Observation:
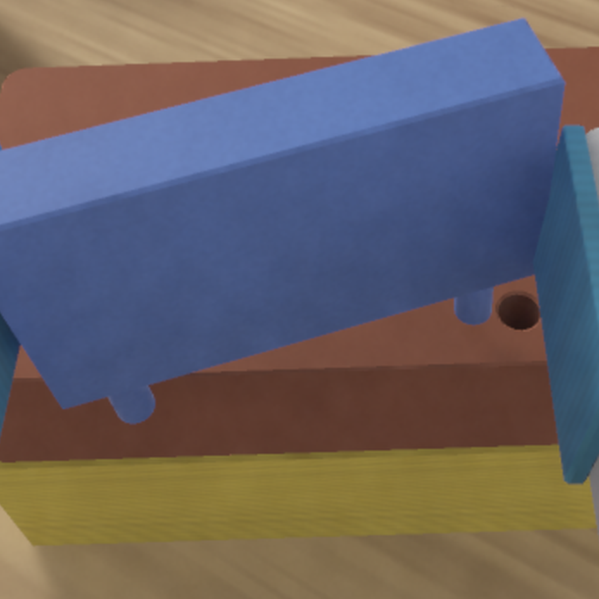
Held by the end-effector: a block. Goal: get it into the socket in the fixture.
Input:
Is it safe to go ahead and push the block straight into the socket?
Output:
Not yet. Tilt the block's top 3° to the right, pivoting on its leading end. Twist it 15° clockwise, as seen from its top. Move the block 6.6 mm to the right and 7.6 mm away from the viewer. Then push it straight in.
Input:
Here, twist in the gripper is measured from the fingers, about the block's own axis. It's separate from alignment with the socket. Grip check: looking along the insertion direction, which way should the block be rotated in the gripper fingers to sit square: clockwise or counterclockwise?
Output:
Clockwise
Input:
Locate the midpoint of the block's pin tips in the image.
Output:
(308, 358)
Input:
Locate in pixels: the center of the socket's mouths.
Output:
(353, 316)
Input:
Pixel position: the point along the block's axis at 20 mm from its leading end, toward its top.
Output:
(290, 273)
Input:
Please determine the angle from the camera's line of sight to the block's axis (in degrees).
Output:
31
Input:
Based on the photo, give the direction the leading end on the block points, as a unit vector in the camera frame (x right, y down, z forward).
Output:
[0.08, 0.62, 0.78]
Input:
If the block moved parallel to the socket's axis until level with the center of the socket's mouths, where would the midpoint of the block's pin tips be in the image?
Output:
(309, 367)
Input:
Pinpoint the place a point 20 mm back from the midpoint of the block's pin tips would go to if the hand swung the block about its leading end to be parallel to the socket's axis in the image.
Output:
(298, 273)
